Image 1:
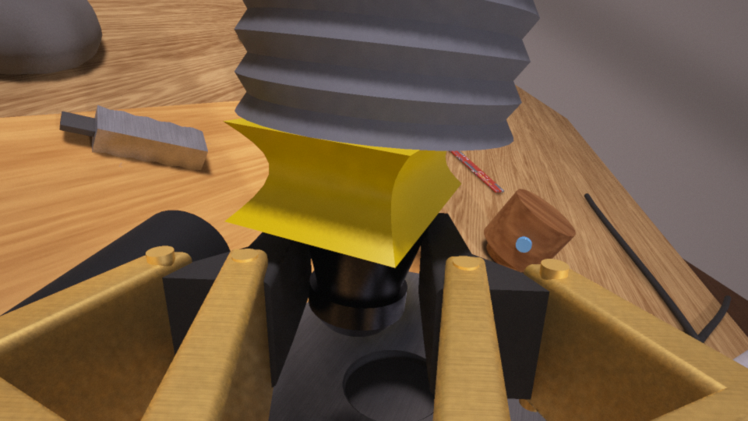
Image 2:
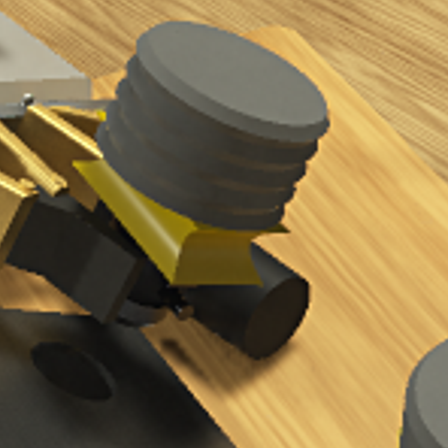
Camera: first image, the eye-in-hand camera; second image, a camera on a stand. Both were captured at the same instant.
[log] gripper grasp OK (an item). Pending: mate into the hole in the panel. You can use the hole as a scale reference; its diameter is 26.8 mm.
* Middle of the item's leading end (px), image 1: [355, 315]
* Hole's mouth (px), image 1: [394, 382]
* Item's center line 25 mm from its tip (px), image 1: [364, 224]
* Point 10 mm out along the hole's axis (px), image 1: [395, 351]
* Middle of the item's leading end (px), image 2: [124, 309]
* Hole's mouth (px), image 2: [74, 370]
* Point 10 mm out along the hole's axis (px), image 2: [88, 343]
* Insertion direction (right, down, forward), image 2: [-0.42, 0.84, 0.36]
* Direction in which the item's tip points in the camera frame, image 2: [-0.36, 0.83, 0.42]
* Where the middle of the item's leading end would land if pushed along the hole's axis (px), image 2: [94, 364]
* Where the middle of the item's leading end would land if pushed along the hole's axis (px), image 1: [355, 381]
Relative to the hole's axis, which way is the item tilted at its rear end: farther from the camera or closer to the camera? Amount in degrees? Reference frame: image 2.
4.3° closer
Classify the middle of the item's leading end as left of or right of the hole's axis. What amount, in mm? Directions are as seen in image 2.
4 mm right
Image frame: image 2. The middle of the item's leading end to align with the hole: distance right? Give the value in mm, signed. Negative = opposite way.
-4
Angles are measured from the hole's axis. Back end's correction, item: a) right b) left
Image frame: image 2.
a
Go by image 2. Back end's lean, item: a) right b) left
b
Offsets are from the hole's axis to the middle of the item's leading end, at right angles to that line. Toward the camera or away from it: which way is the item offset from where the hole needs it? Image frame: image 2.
Away
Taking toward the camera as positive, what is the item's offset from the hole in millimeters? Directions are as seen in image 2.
-10 mm
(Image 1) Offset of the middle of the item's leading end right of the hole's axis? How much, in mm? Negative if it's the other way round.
-11
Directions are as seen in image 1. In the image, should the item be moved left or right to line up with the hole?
Right
